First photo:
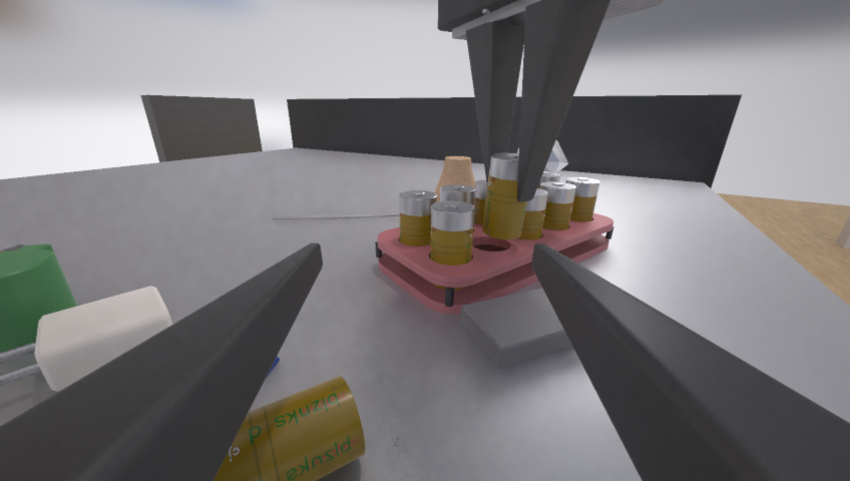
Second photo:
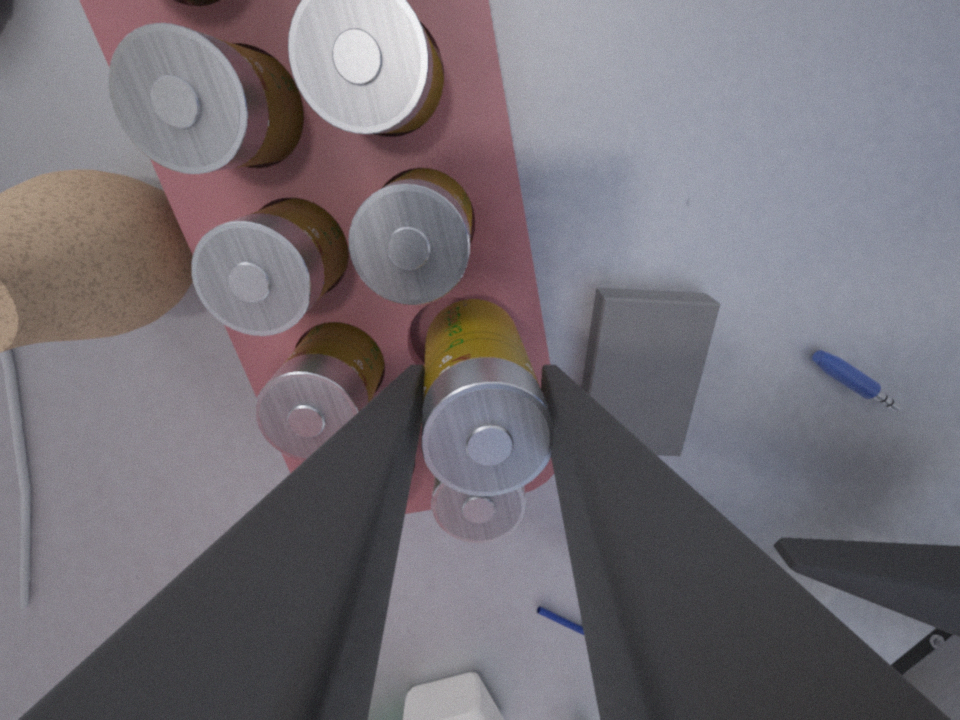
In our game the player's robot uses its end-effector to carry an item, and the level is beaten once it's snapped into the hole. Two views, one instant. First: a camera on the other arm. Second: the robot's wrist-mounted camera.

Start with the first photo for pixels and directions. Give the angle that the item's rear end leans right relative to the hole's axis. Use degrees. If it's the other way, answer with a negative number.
2.6
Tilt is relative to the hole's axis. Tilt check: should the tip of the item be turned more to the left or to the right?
right
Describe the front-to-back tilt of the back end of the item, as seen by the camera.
Leaning toward the camera
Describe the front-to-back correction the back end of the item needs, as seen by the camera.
Leaning away from the camera
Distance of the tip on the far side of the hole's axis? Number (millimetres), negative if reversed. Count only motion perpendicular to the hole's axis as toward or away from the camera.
-2
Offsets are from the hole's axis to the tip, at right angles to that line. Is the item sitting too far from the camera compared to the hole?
No
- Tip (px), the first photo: x=501, y=231
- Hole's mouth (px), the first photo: x=490, y=243
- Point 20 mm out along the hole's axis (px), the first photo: x=492, y=215
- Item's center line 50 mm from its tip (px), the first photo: x=512, y=156
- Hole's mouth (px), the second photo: x=453, y=342
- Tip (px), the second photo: x=472, y=342
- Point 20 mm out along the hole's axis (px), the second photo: x=450, y=371
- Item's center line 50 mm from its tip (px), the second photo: x=489, y=443
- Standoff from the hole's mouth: 10 mm
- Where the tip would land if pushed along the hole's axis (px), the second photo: x=472, y=330
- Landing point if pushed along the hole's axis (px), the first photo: x=500, y=245
